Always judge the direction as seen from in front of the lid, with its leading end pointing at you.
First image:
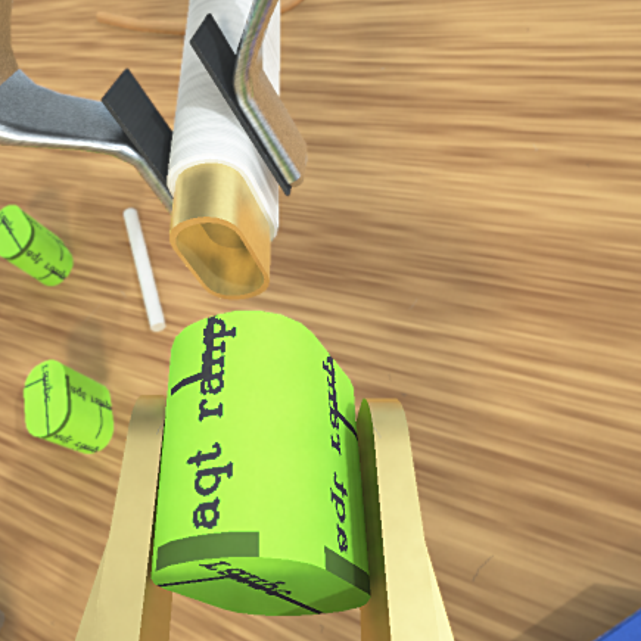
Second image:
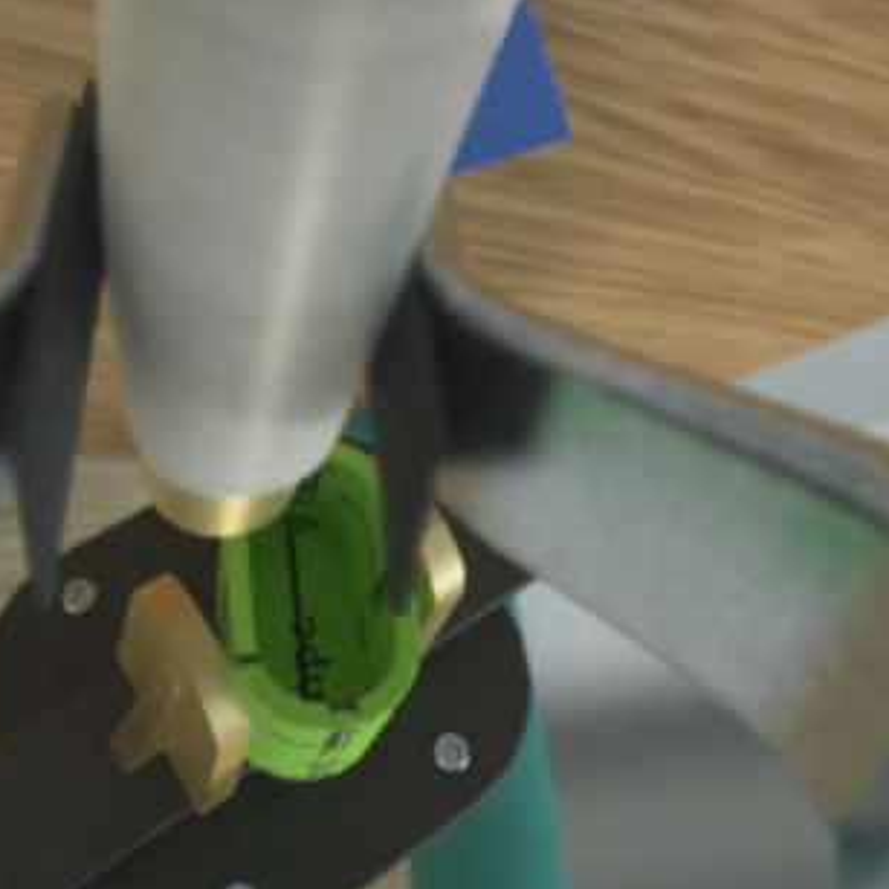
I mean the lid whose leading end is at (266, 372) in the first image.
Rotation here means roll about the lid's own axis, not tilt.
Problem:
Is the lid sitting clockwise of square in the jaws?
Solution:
yes

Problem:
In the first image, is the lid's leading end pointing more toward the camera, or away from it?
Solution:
away

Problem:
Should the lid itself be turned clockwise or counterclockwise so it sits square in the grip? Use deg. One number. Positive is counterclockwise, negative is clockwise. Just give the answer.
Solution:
27

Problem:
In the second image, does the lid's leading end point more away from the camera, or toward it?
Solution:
toward
